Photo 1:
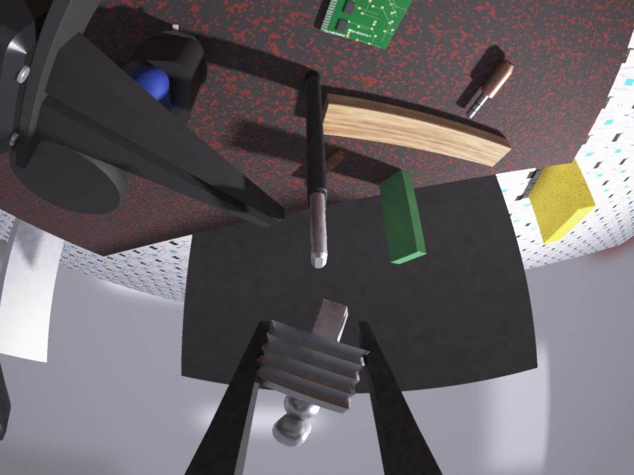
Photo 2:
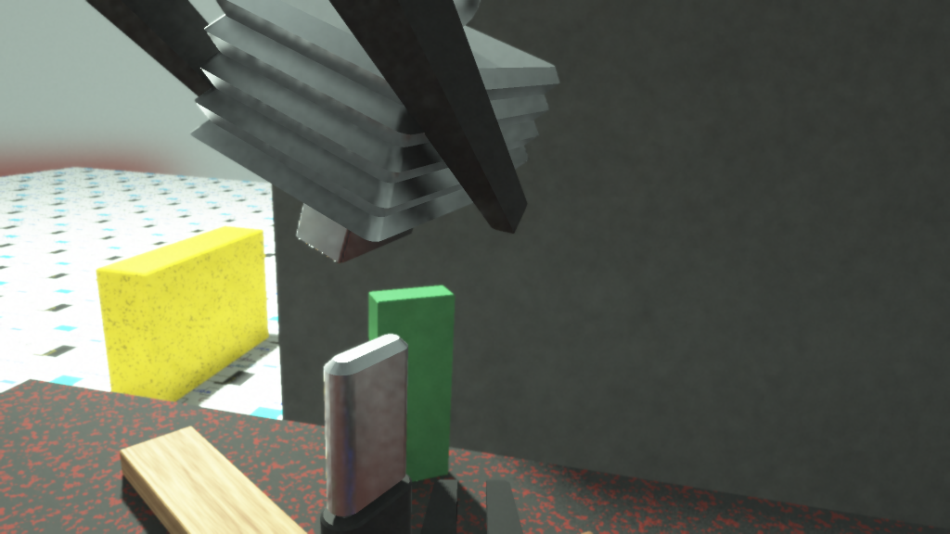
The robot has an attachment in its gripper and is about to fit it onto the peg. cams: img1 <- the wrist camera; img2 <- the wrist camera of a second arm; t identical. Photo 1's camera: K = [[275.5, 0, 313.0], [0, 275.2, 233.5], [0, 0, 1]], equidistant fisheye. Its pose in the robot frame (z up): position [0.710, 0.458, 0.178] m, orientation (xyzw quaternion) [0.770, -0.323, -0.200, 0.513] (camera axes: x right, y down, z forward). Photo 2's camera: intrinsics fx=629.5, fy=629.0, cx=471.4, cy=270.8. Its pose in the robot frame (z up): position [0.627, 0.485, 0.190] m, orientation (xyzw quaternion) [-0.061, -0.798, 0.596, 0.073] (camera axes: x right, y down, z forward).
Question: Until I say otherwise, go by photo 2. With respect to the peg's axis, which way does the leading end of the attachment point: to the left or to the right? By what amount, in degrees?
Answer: left, 14 degrees
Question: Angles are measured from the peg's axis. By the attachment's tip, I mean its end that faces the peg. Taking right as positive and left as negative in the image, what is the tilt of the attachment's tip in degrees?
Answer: -14°
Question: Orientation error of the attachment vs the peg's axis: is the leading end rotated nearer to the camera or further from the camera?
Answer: further
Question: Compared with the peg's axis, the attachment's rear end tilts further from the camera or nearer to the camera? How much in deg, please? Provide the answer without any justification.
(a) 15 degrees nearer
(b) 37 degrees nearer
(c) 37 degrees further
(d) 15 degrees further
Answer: a
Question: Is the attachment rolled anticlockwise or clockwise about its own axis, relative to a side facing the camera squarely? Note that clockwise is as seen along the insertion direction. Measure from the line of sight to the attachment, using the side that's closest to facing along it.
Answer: clockwise
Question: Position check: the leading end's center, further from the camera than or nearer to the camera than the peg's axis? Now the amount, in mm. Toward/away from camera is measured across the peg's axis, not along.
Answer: further, 9.2 mm
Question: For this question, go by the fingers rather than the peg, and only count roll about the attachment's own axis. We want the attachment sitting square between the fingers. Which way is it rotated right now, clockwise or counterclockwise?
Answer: Right now it's rotated counterclockwise, by 7°.
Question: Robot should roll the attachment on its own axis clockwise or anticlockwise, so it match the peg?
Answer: clockwise
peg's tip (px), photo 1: [319, 263]
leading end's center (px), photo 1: [336, 307]
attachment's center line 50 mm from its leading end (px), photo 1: [301, 405]
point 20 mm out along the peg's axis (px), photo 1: [320, 304]
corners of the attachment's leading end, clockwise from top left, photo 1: [322, 298], [347, 306], [347, 315], [326, 308]
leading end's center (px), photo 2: [357, 235]
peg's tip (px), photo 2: [367, 347]
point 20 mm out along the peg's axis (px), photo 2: [367, 251]
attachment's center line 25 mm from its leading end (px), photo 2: [390, 120]
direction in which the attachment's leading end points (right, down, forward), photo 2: [-0.33, 0.83, 0.45]
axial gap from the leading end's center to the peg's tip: 21.0 mm
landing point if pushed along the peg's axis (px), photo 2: [358, 330]
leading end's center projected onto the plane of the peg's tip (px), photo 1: [334, 265]
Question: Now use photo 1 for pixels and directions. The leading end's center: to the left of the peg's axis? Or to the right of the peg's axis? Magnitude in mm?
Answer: right, 7.4 mm
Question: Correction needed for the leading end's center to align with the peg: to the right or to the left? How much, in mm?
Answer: left, 7.4 mm
